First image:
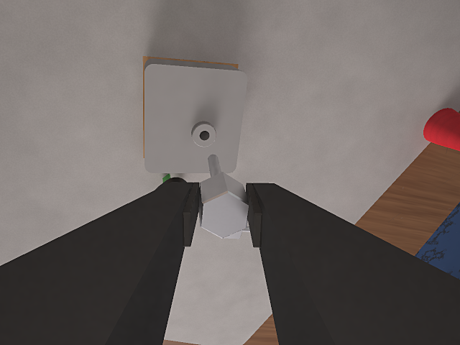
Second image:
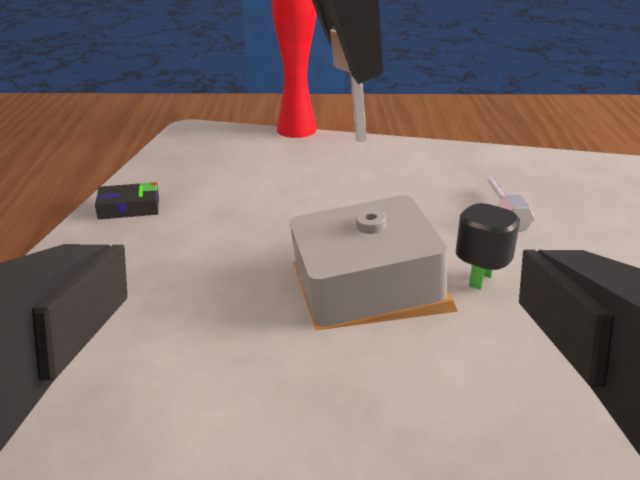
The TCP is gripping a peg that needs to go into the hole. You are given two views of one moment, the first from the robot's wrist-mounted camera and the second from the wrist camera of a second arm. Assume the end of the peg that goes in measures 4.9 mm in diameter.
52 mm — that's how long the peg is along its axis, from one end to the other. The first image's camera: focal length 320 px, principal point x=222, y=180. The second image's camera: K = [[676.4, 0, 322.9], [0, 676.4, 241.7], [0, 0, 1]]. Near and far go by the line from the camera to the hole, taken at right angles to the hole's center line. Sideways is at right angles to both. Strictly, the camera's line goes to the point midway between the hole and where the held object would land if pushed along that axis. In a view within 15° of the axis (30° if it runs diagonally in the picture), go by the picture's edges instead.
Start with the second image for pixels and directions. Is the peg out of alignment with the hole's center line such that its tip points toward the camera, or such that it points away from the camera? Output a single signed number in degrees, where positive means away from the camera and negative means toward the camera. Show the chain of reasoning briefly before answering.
If it were straight, the peg would be seen about 66° from end-on
It's seen about 59° from end-on
Its tail end leans 66 - 59 = 7° toward the camera, so its tip points away from the camera
So: 7

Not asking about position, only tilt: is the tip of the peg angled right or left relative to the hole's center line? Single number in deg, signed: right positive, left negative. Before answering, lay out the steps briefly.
Tip at x=361, y=139
20 mm back along its center line: x=358, y=98
If it were straight, that would be at x=357, y=96
The difference has a component of 0.0 px left
At about 2.35 px/mm, that's 0.0 / 2.35 = 0.0 mm
Its tail end leans asin(0.0 / 20) = 0° that way
So: 0

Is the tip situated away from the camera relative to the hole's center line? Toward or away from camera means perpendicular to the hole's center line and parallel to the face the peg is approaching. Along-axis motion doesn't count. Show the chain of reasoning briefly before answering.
The second image: tip at x=361, y=139, hole at x=370, y=216
The first image: tip at x=212, y=159, hole at x=204, y=135
Let g be the gap along the axis, d the offset away from the second image's camera, and s the offset to the right in the second image
s ≈ -1.6 mm
In the second image it looks 34.6 mm out along the axis: 0.86 g + 0.51 d = 34.6
In the first image it looks -1.5 mm across the axis (right is positive): 0.73 d - 0.69 s = -1.5
Solving: g = 42.3 mm, d = -3.6 mm
So: No
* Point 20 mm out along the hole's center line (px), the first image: x=210, y=147
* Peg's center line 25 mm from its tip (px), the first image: x=217, y=181
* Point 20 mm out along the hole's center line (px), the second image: x=367, y=179
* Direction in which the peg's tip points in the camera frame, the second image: [0.10, 0.77, 0.63]
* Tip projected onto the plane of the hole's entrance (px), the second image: x=367, y=220
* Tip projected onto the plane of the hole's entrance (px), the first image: x=199, y=131
